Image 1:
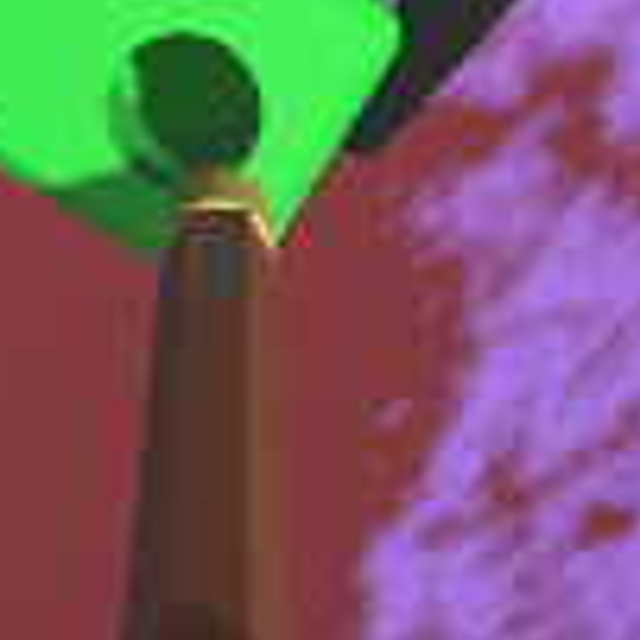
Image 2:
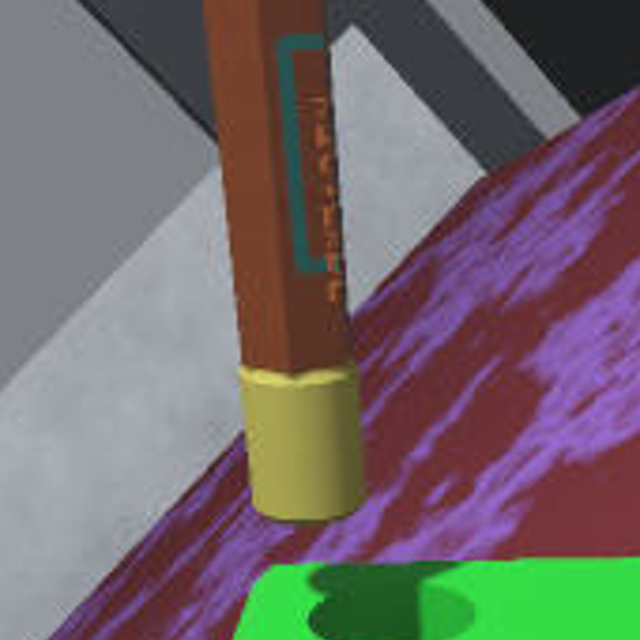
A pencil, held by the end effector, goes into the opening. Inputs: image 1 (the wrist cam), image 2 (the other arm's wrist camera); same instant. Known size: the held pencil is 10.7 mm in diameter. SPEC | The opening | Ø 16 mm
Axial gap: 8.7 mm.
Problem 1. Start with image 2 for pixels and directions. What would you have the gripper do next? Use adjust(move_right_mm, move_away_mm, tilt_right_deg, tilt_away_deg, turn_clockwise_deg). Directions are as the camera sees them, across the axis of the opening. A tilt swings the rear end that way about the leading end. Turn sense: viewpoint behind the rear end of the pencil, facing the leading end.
adjust(6.8, -6.2, 0, 0, 0)
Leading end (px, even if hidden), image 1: [219, 218]
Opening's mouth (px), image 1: [184, 112]
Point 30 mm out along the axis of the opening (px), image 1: [177, 186]
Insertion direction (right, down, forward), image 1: [-0.04, -0.44, 0.90]
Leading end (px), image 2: [311, 510]
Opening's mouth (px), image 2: [392, 615]
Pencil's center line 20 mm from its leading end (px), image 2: [292, 296]
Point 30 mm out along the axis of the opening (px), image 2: [371, 294]
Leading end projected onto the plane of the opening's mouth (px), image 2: [318, 594]
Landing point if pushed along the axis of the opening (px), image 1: [219, 196]
